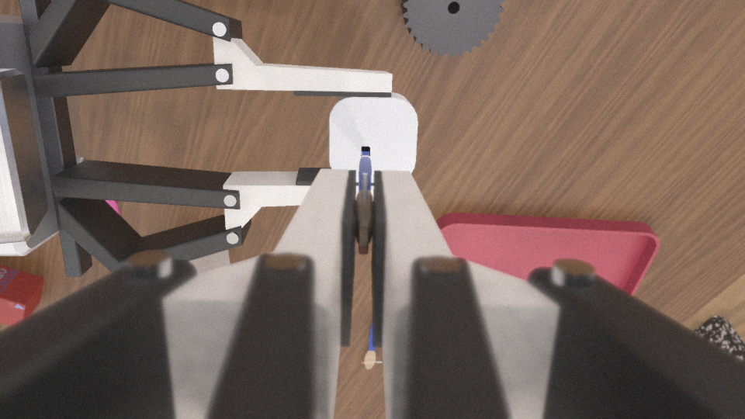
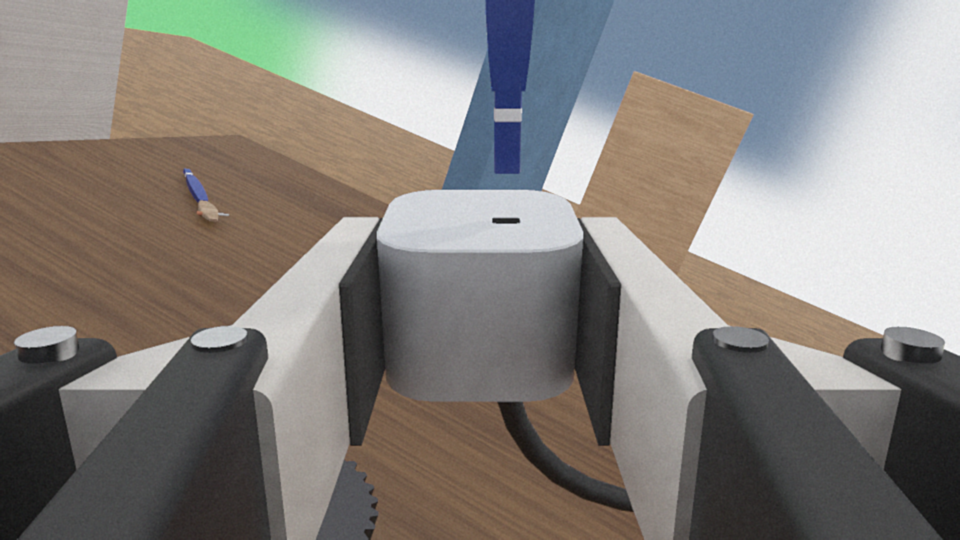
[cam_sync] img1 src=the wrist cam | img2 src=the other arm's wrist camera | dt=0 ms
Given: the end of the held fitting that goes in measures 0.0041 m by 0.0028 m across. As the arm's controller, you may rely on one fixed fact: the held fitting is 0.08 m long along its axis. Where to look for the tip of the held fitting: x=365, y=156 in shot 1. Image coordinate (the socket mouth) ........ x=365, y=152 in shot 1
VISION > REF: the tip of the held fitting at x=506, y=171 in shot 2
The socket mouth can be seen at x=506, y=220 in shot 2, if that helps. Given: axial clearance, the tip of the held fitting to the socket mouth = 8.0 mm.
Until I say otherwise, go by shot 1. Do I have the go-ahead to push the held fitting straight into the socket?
Yes. It's lined up and straight, so guide it straight in.
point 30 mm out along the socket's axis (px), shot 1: x=365, y=171
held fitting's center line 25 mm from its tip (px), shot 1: x=365, y=173
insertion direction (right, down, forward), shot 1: [-0.01, -0.31, 0.95]
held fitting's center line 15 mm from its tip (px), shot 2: x=508, y=71
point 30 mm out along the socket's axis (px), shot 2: x=509, y=20
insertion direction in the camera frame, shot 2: [0.00, 0.93, 0.38]
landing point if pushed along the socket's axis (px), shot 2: x=506, y=220
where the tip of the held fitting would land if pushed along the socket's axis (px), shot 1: x=365, y=152
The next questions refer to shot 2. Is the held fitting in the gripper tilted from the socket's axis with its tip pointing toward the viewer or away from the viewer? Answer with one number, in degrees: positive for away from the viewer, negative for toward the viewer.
0.0
